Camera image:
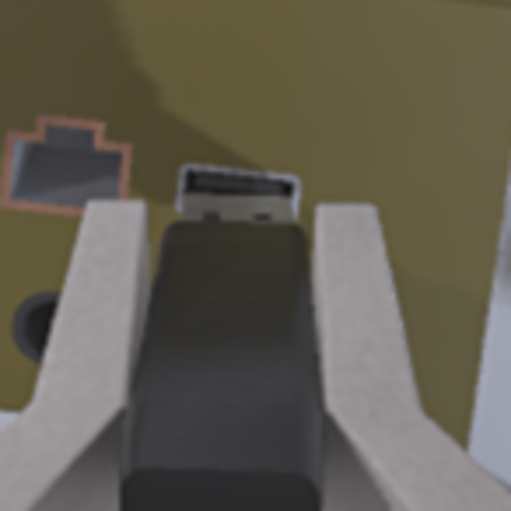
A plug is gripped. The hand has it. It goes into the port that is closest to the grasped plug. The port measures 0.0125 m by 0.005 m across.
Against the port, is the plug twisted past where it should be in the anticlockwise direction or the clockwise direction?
anticlockwise

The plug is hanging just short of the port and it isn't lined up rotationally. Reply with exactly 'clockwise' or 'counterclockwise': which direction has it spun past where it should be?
counterclockwise

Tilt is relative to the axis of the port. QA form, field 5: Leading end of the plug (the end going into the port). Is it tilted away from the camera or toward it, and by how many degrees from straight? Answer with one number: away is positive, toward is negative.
3°

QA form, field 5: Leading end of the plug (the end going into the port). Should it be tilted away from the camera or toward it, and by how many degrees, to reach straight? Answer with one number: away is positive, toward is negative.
-3°

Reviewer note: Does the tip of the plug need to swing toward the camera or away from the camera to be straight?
The tip needs to swing 3° toward the camera.

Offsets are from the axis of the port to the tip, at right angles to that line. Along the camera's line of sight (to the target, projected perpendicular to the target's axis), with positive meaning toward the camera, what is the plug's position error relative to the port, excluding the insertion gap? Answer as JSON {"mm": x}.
{"mm": -1.0}
